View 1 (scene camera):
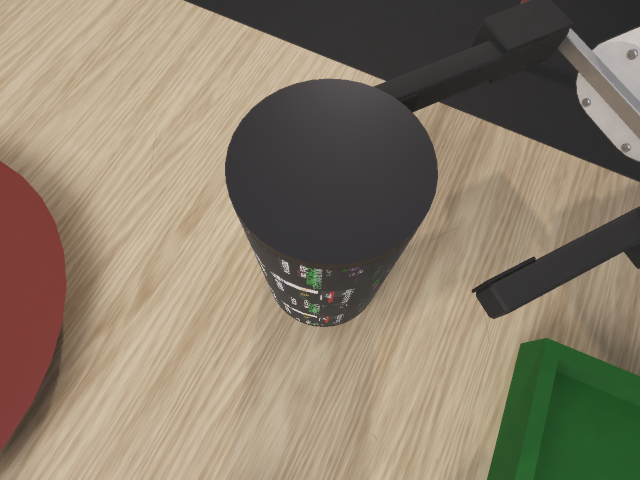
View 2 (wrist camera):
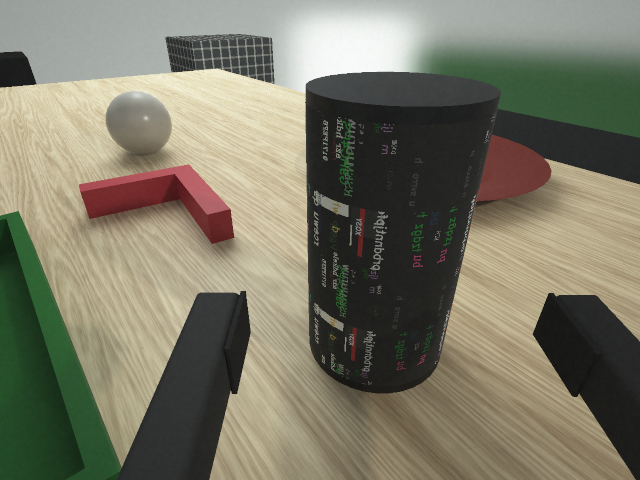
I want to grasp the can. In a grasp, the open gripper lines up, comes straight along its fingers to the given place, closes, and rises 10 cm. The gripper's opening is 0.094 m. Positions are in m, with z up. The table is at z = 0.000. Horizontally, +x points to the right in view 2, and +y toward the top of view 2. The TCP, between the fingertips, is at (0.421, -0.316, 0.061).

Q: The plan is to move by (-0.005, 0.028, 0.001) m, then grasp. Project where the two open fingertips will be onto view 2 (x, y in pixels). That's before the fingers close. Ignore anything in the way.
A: (246, 261) and (491, 263)

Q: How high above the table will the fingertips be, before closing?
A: 0.062 m

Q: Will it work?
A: No

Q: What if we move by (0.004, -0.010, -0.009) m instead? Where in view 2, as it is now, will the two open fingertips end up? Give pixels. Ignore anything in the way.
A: (258, 356) and (559, 358)

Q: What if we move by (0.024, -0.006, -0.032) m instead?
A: (321, 393) and (588, 395)

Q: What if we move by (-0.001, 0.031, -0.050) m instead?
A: (265, 349) and (471, 350)
